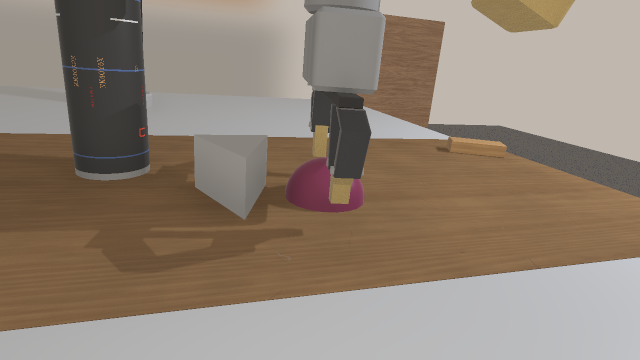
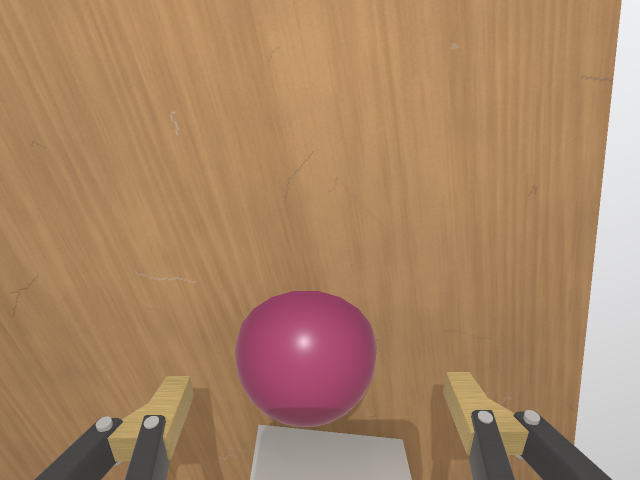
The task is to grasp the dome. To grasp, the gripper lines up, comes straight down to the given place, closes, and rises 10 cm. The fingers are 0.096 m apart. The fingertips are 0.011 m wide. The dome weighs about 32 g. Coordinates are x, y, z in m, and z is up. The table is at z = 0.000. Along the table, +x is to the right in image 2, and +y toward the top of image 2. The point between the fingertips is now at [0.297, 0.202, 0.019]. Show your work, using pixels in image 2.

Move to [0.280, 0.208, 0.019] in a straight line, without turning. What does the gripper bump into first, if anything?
Path of the gripper's tip: [318, 384] to [273, 372]
Height above the table: 0.019 m to 0.019 m
Nothing is in the way.
Answer: Nothing
